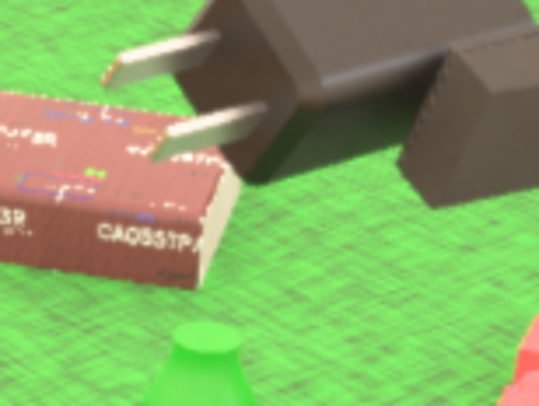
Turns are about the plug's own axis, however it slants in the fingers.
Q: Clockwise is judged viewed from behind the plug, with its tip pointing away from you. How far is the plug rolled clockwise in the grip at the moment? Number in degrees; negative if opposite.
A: -11

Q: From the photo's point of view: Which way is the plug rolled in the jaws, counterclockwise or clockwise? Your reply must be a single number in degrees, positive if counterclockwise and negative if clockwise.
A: -11

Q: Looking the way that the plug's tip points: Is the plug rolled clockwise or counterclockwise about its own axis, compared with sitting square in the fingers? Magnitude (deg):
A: counterclockwise, 11 deg

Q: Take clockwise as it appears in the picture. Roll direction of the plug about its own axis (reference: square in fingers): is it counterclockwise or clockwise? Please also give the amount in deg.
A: clockwise, 11 deg
